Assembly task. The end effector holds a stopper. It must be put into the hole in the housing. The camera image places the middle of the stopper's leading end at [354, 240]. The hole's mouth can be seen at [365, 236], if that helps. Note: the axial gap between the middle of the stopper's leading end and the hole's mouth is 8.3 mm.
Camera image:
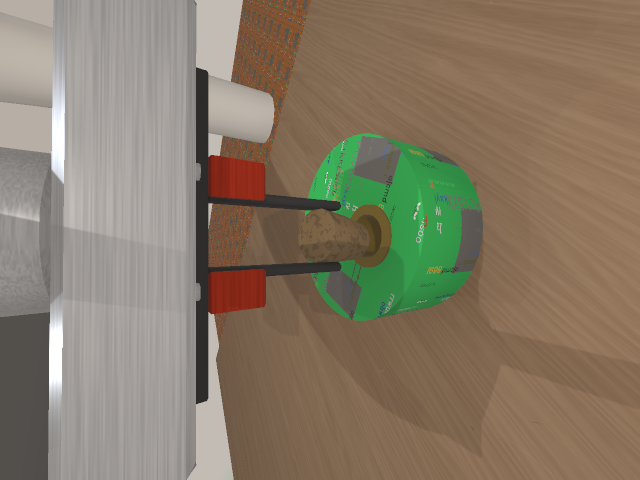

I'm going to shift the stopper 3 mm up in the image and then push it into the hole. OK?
Not yet. Swing the stopper's tail end 5.5° down in the image and 11.7° farther from the camera, pivoting on its leading end. Then make that move, and slide it straight in.
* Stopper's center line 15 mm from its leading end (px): [334, 237]
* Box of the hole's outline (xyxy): [352, 214, 381, 257]
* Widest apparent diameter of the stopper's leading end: 37 px
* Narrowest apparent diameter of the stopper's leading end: 29 px
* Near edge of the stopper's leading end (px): [369, 241]
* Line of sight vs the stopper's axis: 39.4°
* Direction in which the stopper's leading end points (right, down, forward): [0.72, 0.10, 0.69]
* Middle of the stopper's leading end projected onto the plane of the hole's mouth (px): [366, 240]
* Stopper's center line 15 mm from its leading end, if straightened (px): [330, 240]
